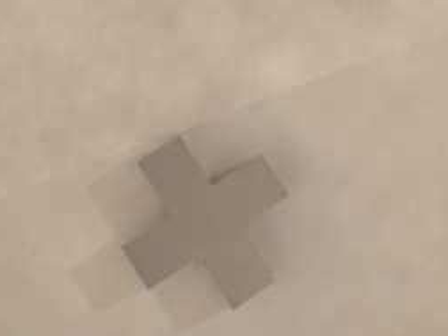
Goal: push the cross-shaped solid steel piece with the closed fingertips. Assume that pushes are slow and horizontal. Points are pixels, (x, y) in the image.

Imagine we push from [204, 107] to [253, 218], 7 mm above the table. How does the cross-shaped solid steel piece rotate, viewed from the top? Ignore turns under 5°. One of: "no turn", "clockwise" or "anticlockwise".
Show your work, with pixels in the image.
In the image, it goes mostly down.
The center of mass is at [206, 220].
The push's line passes right of the center of mass.
Pushing down, right of the center of mass, turns it clockwise.
Answer: clockwise
